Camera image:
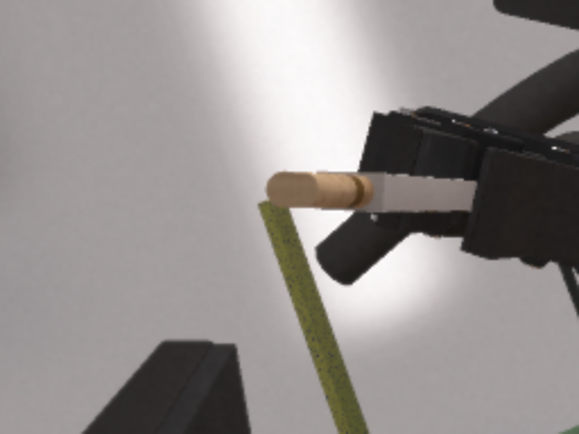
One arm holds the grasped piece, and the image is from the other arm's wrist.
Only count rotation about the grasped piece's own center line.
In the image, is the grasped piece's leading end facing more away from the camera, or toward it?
toward
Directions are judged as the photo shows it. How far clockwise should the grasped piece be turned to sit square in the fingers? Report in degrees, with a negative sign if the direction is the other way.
13
